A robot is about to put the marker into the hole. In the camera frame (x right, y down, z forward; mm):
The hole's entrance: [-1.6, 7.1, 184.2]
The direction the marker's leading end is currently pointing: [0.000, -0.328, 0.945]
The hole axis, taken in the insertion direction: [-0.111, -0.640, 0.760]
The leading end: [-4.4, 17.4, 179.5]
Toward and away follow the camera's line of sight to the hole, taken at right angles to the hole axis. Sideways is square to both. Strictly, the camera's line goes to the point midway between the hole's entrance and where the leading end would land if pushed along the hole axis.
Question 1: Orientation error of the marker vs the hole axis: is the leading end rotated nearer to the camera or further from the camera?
Further

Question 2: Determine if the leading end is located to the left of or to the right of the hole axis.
Left

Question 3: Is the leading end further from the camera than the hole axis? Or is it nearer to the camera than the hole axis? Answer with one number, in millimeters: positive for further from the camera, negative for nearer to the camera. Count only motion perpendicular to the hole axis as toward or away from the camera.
4.5

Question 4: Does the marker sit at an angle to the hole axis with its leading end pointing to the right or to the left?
Right
